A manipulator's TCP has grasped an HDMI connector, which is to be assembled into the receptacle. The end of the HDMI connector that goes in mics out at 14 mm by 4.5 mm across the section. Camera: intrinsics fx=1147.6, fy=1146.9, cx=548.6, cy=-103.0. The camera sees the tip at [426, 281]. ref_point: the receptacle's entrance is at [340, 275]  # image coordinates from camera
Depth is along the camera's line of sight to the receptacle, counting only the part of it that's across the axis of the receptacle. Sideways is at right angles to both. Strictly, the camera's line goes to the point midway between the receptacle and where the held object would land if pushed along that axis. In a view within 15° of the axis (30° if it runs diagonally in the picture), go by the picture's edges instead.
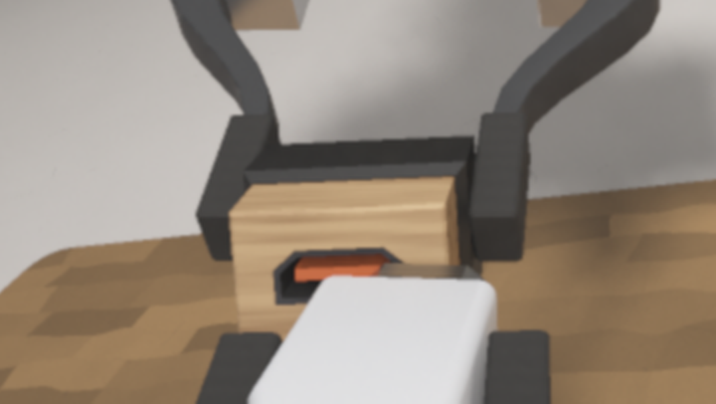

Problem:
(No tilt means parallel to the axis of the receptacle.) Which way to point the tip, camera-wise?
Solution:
Away from the camera.
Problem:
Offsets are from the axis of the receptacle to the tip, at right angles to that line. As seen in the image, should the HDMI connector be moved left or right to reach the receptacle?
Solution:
Left
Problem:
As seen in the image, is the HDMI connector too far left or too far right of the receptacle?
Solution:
Too far right
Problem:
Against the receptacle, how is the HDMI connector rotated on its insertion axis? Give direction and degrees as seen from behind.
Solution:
Clockwise 2°
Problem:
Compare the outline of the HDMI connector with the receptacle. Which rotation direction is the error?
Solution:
Clockwise
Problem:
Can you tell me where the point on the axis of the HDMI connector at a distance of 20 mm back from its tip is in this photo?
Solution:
[384, 374]
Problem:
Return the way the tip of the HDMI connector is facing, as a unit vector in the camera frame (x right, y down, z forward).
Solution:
[0.11, -0.14, 0.98]
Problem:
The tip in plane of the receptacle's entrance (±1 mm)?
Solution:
Yes
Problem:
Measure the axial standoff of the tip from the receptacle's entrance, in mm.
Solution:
0.8 mm
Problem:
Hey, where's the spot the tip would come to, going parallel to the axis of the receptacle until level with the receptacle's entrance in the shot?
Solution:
[427, 278]
